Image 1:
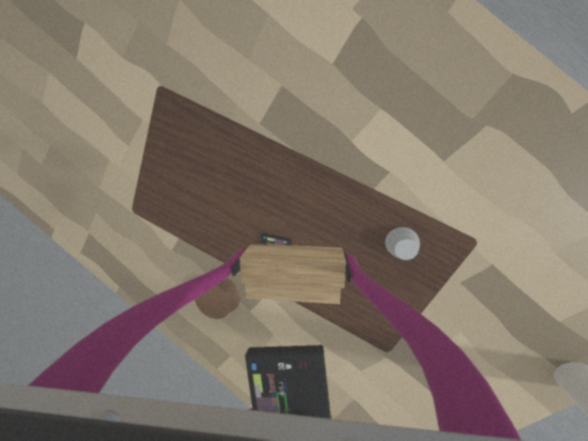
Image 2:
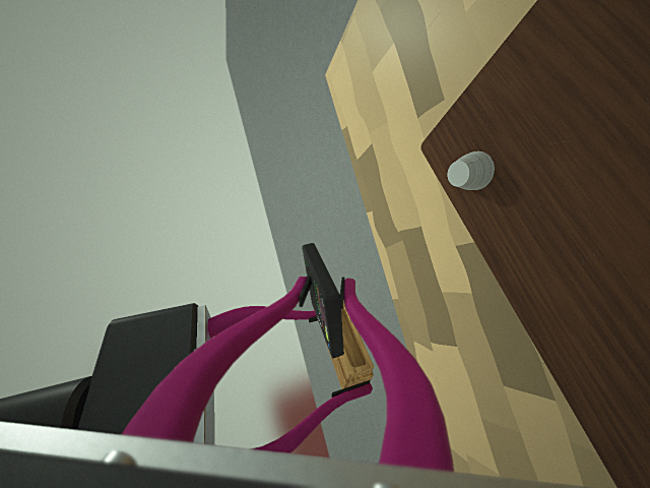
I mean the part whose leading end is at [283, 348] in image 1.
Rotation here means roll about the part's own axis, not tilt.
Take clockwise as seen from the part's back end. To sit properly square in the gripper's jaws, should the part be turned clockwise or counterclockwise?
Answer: Clockwise
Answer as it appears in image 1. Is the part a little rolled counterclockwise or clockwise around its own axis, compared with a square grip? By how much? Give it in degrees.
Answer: Clockwise, 23.9°
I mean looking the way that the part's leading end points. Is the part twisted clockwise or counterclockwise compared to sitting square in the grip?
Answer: Counterclockwise
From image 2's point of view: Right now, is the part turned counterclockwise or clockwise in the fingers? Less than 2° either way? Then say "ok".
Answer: Counterclockwise
